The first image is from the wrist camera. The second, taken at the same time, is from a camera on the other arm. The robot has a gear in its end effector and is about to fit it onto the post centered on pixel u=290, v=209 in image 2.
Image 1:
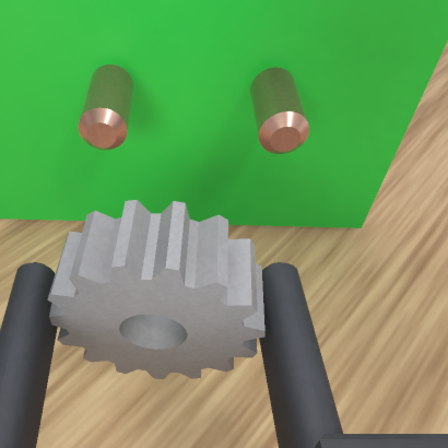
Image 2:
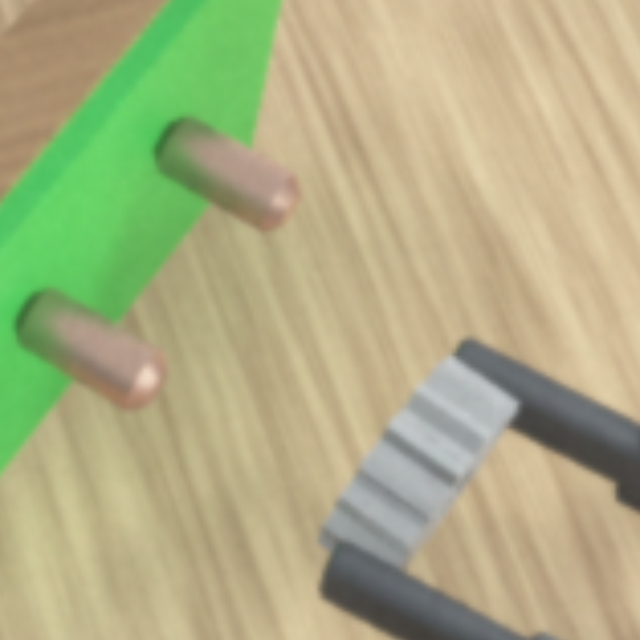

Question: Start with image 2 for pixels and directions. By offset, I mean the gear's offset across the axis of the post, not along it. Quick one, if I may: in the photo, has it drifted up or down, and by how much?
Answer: Down, 23.0 mm
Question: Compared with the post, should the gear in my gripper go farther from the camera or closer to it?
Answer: It should go farther from the camera.
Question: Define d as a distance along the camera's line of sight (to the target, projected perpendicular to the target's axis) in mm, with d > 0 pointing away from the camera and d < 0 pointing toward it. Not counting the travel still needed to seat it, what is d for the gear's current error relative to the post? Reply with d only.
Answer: -7.2
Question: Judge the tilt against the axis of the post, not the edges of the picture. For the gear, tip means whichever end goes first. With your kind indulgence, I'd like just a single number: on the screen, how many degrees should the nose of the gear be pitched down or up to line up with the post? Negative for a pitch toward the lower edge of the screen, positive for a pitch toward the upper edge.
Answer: -5°
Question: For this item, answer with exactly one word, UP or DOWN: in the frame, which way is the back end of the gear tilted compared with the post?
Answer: DOWN
